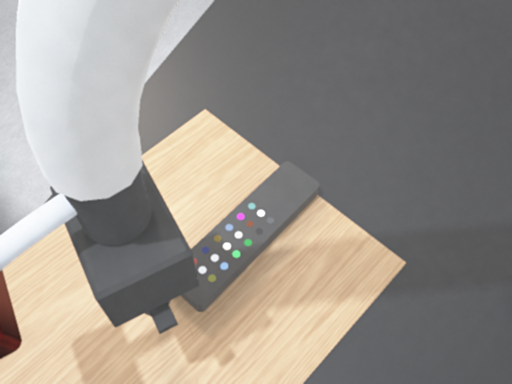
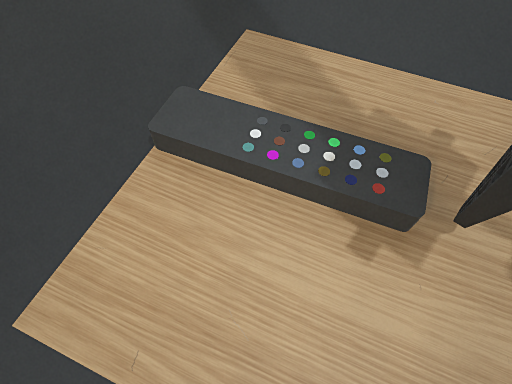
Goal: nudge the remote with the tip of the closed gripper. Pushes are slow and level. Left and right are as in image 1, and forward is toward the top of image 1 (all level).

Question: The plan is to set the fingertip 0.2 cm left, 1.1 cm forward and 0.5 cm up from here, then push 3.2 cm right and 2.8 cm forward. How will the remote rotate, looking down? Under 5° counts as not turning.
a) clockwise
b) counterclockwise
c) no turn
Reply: c
